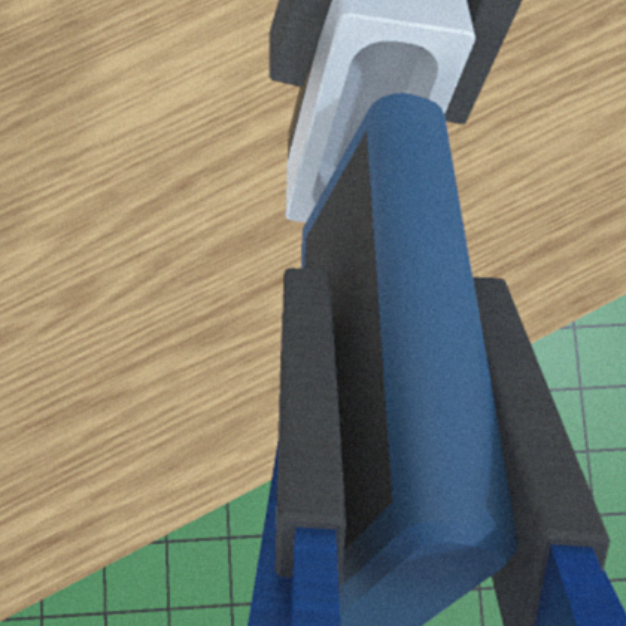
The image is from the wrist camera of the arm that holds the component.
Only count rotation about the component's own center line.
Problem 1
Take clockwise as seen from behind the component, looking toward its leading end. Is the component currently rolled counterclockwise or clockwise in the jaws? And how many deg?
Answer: 17° clockwise
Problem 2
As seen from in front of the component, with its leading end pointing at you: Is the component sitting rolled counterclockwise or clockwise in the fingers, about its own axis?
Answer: Counterclockwise
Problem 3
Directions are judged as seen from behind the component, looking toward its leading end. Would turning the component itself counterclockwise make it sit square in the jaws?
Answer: Yes
